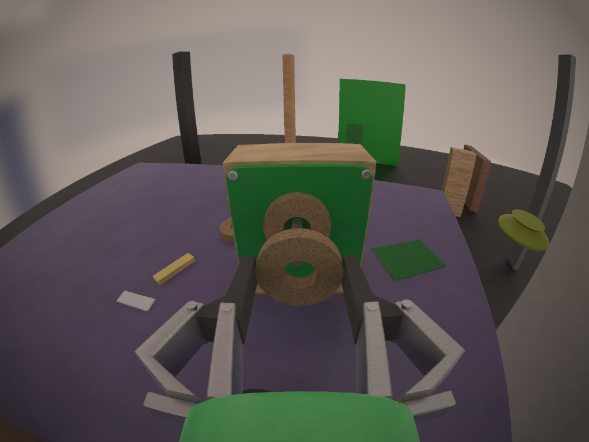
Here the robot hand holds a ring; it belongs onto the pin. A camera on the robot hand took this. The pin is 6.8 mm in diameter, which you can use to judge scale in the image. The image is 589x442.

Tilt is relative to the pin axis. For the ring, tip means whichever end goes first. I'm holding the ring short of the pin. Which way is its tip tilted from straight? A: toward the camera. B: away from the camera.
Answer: B
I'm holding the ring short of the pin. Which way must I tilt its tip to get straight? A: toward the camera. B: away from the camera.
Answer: A
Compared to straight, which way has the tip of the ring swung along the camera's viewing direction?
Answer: Away from the camera
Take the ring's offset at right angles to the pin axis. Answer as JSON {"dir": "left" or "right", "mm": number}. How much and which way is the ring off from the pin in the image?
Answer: {"dir": "right", "mm": 1}
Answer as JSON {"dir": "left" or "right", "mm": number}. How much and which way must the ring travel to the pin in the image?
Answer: {"dir": "left", "mm": 1}
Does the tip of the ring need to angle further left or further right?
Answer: Further left
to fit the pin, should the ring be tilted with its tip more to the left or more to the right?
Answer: left
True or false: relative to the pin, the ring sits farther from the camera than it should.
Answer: False
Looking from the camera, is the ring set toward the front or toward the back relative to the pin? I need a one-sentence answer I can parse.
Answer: It is set toward the front.
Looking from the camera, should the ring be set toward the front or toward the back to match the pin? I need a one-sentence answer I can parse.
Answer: It should be set toward the back.
